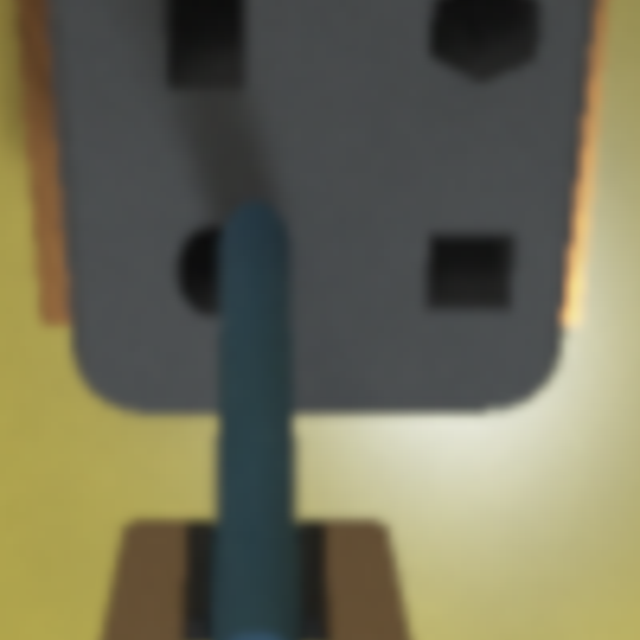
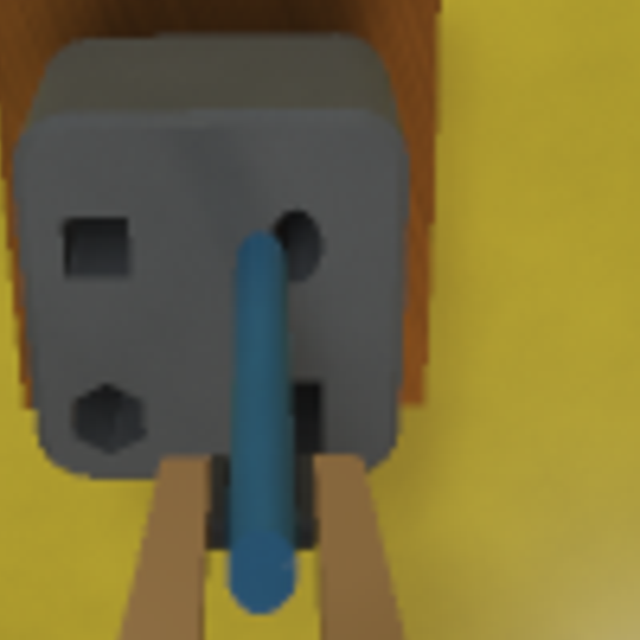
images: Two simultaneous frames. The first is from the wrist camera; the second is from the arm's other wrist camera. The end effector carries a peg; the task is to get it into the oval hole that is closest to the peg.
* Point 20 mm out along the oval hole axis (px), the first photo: (207, 362)
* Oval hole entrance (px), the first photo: (211, 272)
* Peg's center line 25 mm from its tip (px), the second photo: (261, 347)
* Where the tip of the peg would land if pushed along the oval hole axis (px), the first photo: (256, 246)
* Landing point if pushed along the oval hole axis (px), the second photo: (261, 267)
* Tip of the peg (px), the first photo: (256, 247)
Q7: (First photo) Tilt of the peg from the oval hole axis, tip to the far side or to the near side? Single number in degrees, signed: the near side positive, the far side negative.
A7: 0.0
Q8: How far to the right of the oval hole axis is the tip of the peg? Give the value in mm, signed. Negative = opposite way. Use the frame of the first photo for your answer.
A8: 5
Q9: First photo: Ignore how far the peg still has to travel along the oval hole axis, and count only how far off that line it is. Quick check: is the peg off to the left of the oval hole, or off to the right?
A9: It's off to the right.
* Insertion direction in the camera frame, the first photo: [0.00, -0.64, 0.77]
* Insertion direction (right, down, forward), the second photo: [0.07, -0.37, 0.93]
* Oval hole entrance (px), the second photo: (295, 246)
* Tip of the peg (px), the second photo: (261, 267)
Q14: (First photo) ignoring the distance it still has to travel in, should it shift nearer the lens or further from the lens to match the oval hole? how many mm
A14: further from the lens, 4 mm
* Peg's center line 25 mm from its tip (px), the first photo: (256, 360)
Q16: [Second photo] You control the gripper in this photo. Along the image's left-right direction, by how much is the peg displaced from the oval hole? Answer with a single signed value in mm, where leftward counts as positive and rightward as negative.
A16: +6 mm
